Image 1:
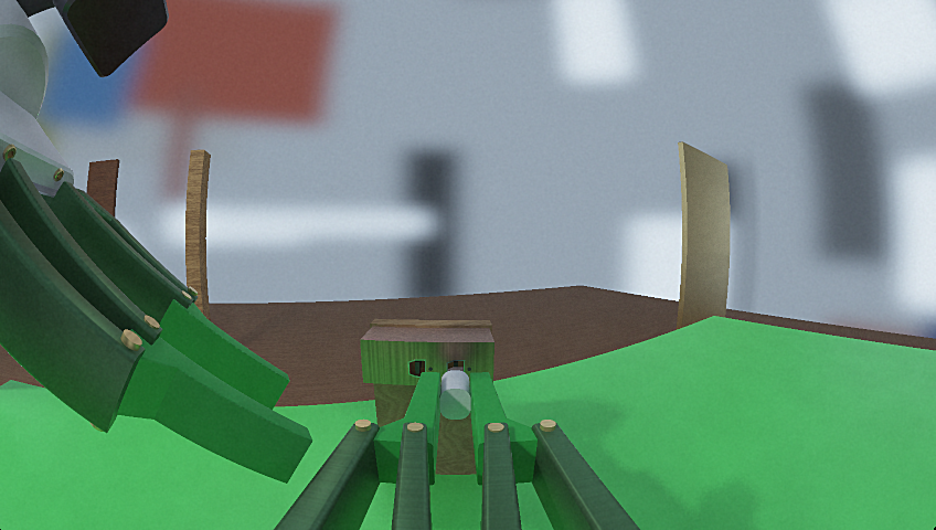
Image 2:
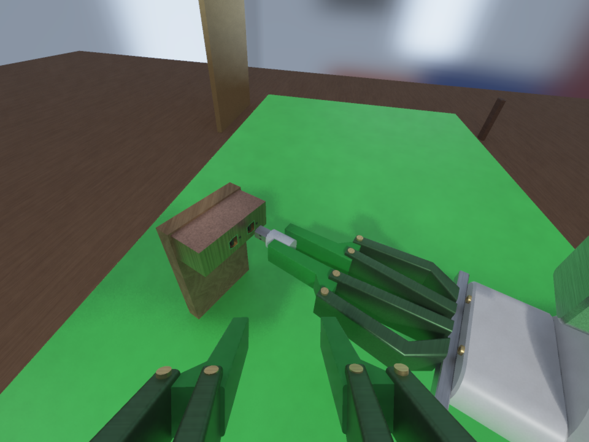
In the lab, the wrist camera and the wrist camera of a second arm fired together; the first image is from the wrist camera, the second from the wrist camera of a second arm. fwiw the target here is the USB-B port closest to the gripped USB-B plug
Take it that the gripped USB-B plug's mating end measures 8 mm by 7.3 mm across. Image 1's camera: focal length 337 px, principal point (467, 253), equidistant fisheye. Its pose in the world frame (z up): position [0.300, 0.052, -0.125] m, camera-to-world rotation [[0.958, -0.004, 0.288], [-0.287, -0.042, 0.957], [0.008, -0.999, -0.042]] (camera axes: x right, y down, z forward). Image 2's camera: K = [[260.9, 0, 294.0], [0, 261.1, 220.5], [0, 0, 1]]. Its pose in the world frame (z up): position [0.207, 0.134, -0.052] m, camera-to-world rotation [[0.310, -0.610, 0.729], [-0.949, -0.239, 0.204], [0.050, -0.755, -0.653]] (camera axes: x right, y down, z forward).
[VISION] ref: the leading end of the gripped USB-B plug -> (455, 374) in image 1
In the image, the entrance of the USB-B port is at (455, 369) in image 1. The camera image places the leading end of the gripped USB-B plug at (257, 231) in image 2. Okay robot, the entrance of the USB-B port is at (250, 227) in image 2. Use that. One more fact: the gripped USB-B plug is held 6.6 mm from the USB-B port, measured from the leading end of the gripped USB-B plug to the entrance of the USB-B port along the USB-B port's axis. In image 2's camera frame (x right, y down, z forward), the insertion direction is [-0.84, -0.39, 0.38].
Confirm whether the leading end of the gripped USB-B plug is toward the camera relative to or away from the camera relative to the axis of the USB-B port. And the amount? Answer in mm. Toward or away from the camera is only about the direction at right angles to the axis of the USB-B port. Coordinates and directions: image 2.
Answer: 0.0 mm
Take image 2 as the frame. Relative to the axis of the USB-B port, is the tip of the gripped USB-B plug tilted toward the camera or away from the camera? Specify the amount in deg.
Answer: 0 degrees
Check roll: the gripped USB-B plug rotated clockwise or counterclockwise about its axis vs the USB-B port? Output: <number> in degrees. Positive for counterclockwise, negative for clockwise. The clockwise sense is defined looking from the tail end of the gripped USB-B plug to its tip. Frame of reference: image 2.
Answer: 0
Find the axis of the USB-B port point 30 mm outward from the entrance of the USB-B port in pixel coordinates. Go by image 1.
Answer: (455, 395)
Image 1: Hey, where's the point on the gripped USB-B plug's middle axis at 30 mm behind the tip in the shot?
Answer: (455, 402)
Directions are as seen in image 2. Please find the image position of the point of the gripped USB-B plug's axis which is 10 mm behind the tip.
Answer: (268, 237)
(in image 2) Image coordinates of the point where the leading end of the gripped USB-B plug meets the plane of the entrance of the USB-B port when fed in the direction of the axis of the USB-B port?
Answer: (250, 228)
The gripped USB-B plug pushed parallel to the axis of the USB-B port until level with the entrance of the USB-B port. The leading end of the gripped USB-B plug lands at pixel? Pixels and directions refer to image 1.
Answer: (455, 369)
